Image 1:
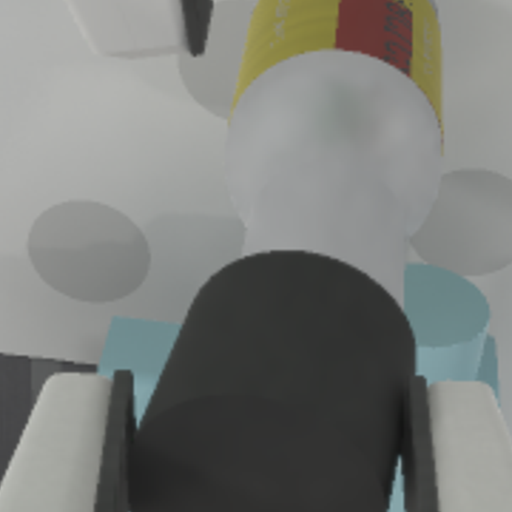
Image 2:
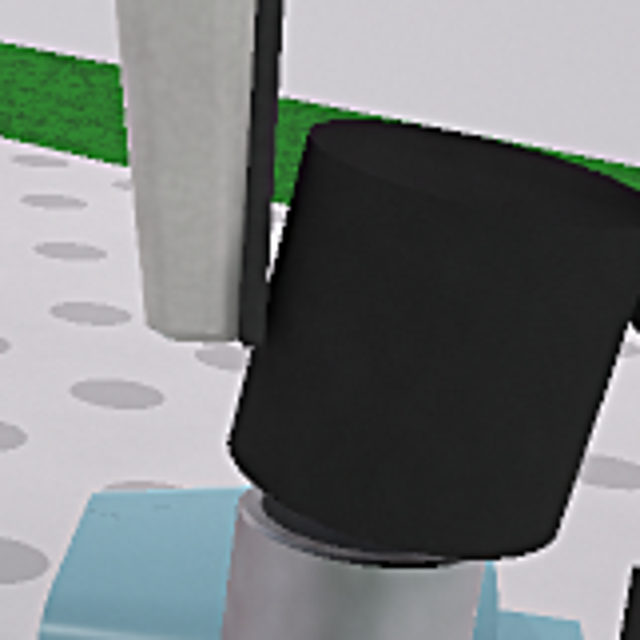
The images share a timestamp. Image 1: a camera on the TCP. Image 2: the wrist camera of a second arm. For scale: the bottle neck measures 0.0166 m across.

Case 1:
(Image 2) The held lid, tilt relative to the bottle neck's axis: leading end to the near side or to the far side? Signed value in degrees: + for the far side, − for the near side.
1

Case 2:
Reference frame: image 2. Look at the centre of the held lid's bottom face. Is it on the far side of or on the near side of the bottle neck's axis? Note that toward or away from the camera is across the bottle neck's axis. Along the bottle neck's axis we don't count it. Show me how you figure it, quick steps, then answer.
Image 2: leading end at (390, 484), bottle neck at (362, 514)
Image 1: leading end at (300, 349), bottle neck at (315, 343)
Let g be the gap along the axis, d the offset away from image 2's camera, and s the offset to the right in image 2
s ≈ 1.4 mm
In image 2 it looks 2.3 mm out along the axis: 0.94 g + 0.35 d = 2.3
In image 1 it looks 0.7 mm out along the axis: 0.62 g + 0.78 d - 0.06 s = 0.7
Solving: g = 2.9 mm, d = -1.3 mm
Answer: Near side

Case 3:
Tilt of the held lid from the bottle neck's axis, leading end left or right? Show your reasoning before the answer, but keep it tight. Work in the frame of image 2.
Leading end at (390, 484)
20 mm back along its center line: (477, 191)
If it were straight, that would be at (438, 183)
The difference has a component of 40.1 px right
At about 16.73 px/mm, that's 40.1 / 16.73 = 2.4 mm
Its tail end leans asin(2.4 / 20) = 7° that way, so its leading end points left
Answer: Left

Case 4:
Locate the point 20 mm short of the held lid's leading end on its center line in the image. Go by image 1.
(256, 490)

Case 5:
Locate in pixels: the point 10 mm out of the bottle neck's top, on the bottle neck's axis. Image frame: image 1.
(309, 411)

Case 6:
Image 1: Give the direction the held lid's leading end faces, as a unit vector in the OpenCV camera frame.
[0.17, -0.60, 0.78]

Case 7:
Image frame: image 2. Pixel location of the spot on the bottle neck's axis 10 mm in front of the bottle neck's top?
(384, 372)

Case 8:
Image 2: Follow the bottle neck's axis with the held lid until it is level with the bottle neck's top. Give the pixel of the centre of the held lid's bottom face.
(383, 524)

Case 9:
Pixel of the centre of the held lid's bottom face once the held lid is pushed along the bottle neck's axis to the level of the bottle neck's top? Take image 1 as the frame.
(302, 330)

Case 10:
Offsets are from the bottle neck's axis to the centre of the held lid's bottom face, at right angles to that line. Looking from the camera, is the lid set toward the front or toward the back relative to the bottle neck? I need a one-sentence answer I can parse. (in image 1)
It is set toward the front.
